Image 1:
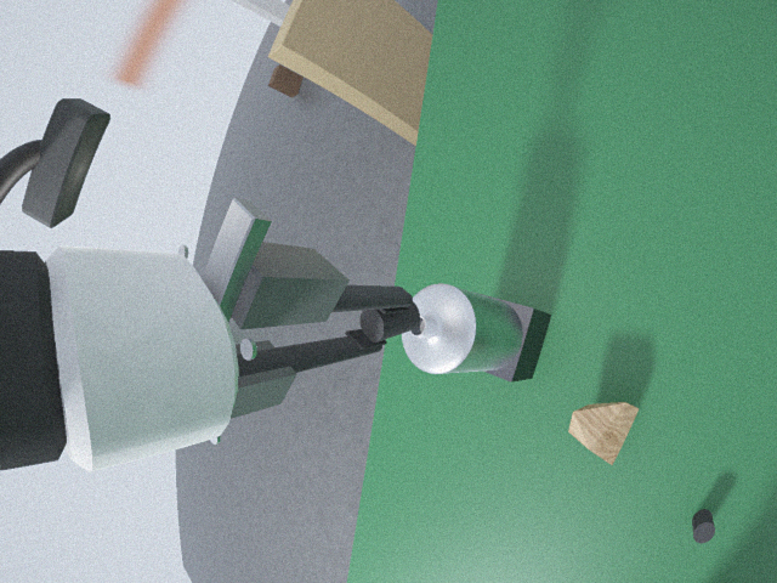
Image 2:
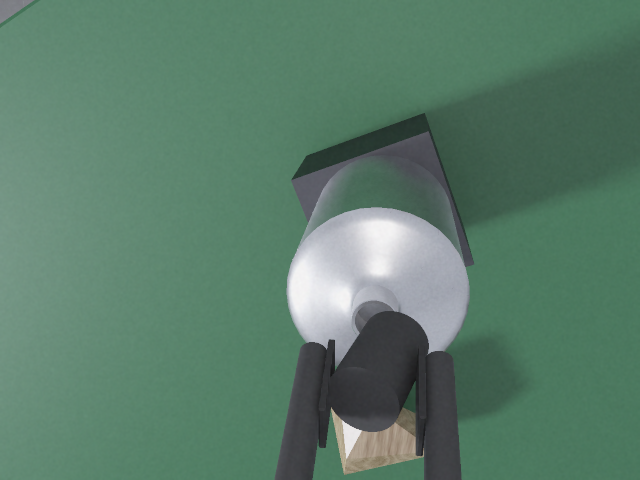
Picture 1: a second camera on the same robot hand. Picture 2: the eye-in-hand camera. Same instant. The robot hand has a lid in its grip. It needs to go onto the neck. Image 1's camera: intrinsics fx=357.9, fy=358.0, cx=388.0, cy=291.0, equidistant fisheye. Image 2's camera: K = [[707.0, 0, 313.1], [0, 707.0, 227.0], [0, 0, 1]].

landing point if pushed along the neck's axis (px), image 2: [396, 320]
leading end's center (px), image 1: [408, 314]
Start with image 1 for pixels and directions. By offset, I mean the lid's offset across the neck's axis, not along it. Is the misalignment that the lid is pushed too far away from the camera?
No
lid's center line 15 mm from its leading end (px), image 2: [377, 372]
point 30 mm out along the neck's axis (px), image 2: [369, 375]
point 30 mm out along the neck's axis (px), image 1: [380, 321]
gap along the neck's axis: 12 mm
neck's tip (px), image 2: [374, 321]
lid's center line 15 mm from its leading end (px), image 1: [388, 320]
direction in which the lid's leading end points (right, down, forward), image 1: [0.72, -0.15, 0.68]
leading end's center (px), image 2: [396, 340]
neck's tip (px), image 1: [417, 326]
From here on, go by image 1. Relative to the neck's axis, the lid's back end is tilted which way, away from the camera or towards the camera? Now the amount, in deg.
away, 3°
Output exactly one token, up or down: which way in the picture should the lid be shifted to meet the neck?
down
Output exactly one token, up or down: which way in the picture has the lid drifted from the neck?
up
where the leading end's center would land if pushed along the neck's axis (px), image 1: [421, 316]
